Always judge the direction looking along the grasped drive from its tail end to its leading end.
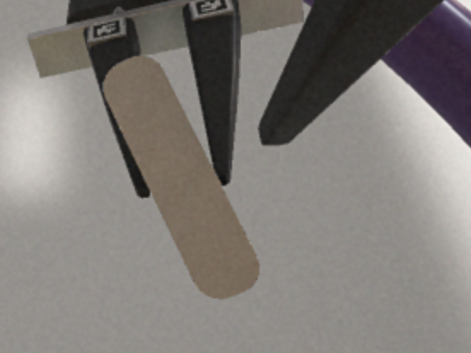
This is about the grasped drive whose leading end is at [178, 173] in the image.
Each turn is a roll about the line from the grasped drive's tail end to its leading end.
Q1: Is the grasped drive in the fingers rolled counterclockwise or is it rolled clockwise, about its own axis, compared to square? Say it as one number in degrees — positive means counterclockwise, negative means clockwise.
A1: -16

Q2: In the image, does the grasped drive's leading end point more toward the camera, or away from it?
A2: Toward
